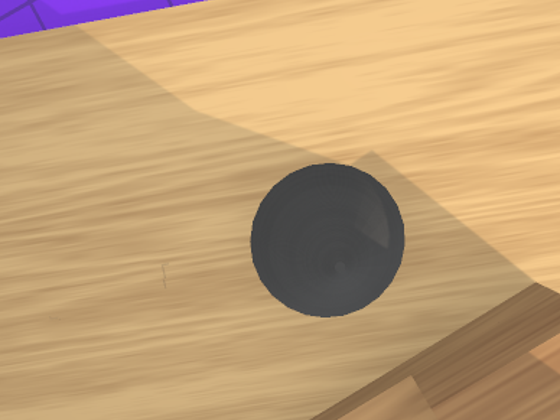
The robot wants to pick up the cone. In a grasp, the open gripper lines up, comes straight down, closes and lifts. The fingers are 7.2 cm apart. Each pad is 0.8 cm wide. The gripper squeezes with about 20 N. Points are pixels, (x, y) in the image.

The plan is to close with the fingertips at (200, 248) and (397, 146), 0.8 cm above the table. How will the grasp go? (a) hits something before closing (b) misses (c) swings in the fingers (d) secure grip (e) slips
e
